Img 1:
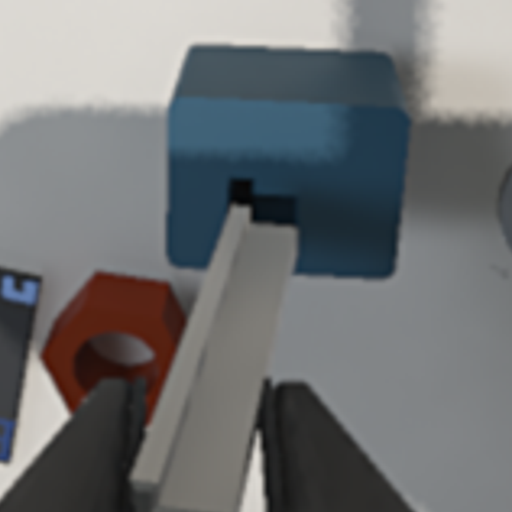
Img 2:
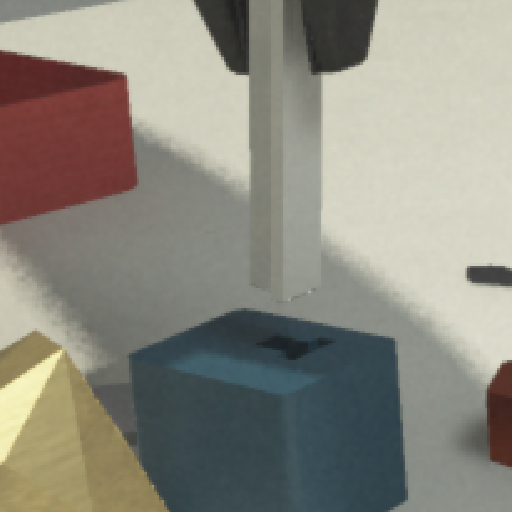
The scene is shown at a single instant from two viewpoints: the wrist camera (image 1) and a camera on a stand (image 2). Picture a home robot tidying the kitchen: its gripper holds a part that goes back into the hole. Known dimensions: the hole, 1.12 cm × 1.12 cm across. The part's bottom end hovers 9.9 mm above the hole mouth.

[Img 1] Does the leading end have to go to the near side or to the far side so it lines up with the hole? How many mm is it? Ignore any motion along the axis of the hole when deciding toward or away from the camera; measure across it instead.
far side, 1 mm
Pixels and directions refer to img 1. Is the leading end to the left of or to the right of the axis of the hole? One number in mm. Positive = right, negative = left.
0
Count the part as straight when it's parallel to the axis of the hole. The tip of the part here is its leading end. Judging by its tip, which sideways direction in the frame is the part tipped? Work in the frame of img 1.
Right
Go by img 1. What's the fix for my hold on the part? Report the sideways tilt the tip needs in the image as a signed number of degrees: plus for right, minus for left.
-6.1°
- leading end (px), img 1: (264, 236)
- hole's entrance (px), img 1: (263, 211)
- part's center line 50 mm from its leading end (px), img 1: (200, 459)
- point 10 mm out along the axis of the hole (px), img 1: (261, 241)
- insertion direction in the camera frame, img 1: [0.07, -0.34, 0.94]
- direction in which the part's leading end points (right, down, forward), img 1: [0.17, -0.34, 0.92]
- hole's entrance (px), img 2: (289, 344)
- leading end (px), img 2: (280, 290)
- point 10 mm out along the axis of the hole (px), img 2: (285, 289)
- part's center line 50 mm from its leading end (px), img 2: (280, 4)
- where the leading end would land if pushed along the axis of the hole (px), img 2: (284, 345)
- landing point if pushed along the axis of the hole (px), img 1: (266, 207)
